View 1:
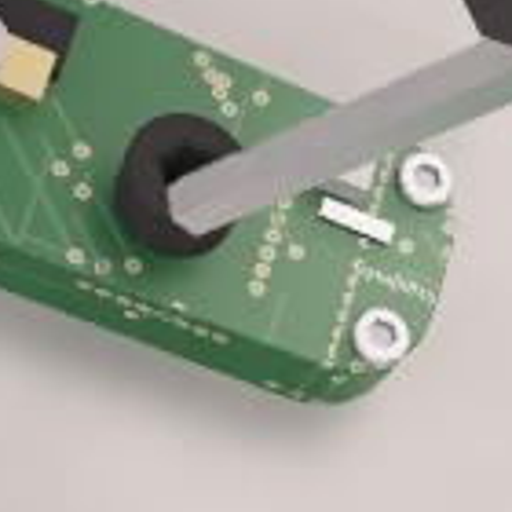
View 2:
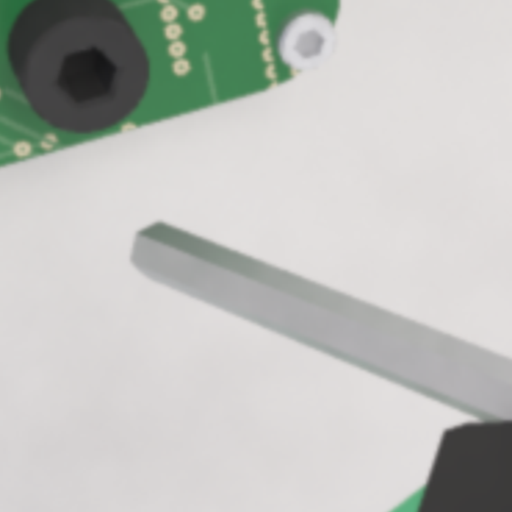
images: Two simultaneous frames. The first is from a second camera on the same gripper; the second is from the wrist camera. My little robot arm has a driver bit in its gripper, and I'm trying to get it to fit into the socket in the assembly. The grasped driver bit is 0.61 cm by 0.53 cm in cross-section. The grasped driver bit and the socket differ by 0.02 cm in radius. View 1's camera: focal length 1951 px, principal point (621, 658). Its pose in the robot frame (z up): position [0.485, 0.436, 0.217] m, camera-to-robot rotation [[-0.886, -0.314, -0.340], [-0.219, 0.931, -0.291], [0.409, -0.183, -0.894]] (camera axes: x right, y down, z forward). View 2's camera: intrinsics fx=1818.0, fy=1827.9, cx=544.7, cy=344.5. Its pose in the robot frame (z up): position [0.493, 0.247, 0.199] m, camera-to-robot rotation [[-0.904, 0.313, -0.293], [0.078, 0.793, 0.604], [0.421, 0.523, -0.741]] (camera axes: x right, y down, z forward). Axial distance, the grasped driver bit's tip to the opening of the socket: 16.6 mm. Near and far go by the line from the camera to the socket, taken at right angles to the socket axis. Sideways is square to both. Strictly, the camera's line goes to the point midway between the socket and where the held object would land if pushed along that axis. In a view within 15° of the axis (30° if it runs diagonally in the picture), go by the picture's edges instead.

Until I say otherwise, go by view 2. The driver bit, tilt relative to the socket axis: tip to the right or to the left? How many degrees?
Left, 25 deg
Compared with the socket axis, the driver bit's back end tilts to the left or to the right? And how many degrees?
Right, 25 deg
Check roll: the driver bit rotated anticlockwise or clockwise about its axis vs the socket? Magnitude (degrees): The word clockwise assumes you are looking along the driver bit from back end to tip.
Clockwise, 2 deg
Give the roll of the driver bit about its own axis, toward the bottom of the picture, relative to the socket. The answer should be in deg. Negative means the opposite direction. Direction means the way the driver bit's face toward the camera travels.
-2
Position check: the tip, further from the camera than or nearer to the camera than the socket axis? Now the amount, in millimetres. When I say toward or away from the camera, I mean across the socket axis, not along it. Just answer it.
Further, 11.7 mm
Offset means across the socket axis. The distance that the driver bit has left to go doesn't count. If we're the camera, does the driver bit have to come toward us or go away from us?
toward us
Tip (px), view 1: (189, 206)
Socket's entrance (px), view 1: (190, 170)
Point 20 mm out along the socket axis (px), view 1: (233, 87)
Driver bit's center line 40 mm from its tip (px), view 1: (477, 80)
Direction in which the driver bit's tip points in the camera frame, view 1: [-0.75, 0.12, 0.65]
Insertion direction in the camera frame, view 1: [-0.41, 0.18, 0.89]
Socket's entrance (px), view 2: (88, 77)
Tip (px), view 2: (150, 248)
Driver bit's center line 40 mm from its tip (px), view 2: (424, 360)
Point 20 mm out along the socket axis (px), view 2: (136, 162)
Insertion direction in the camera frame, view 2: [-0.42, -0.52, 0.74]
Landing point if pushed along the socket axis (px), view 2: (111, 175)
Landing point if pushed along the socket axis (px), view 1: (156, 268)
